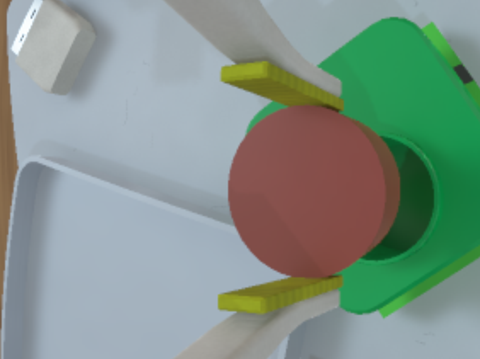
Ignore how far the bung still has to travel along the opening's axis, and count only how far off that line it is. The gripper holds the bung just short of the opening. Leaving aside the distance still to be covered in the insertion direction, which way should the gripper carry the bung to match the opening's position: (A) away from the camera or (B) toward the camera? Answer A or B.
B
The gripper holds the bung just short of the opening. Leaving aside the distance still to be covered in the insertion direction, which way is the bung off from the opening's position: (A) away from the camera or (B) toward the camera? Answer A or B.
A
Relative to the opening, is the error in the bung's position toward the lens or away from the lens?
Away from the lens
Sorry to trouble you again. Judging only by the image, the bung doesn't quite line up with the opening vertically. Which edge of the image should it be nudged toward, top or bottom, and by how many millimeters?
Bottom, 2.9 mm
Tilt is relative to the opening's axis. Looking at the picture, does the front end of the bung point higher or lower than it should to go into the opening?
higher
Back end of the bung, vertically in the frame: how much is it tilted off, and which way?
3°, down
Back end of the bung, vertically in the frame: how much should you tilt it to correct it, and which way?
3°, up
